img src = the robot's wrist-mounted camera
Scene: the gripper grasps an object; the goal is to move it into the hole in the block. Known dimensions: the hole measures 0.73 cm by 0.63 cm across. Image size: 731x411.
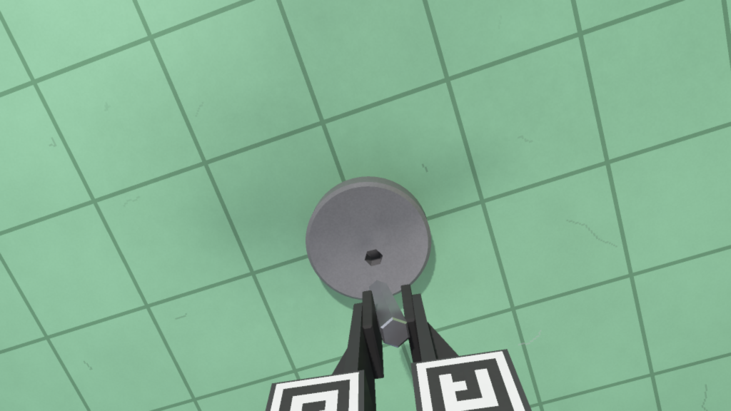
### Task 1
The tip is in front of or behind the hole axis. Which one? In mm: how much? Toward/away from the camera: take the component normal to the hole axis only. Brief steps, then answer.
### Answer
Tip at (378, 290), hole at (373, 257)
Gap along the axis ≈ 29.6 mm
Pushed straight in, it lands at (378, 256)
Its miss has a component of 1.3 px toward the viewer
Scale that way ≈ 2.42 px/mm
Offset = 1.3 / 2.42 = 0.5 mm
Final answer: 0.5 mm in front
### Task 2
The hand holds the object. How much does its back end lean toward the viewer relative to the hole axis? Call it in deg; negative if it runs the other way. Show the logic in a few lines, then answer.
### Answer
If it were straight, the object would be seen about 26° from end-on
It's seen about 11° from end-on
Its back end leans 26 - 11 = 15° toward the viewer, so its tip points away from the viewer
Final answer: 15
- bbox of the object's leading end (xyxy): [370, 281, 386, 298]
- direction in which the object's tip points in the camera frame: [-0.04, 0.00, 1.00]
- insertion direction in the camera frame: [0.03, -0.27, 0.96]
